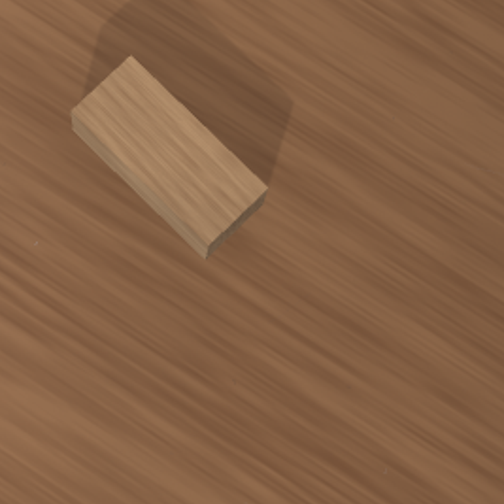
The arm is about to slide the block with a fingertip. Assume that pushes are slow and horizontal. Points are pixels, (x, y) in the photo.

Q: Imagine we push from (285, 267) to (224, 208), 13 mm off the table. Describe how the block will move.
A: It slides along with almost no turn.
